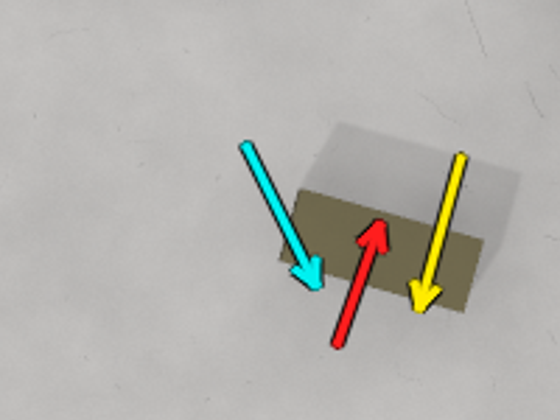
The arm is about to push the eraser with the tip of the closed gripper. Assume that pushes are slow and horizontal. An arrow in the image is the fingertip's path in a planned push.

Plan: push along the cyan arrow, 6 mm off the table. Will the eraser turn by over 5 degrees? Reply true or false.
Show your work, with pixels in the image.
The push goes from (246, 145) to (315, 284).
In the image, it goes mostly down.
The center of mass is at (380, 250).
The push's line passes left of the center of mass.
Pushing down, left of the center of mass, turns it counterclockwise.
Answer: true
